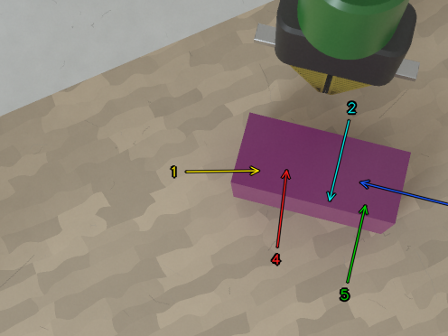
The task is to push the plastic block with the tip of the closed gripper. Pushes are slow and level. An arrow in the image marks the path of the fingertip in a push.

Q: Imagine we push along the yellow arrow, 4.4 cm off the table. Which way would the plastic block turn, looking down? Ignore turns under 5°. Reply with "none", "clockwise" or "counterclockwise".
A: none
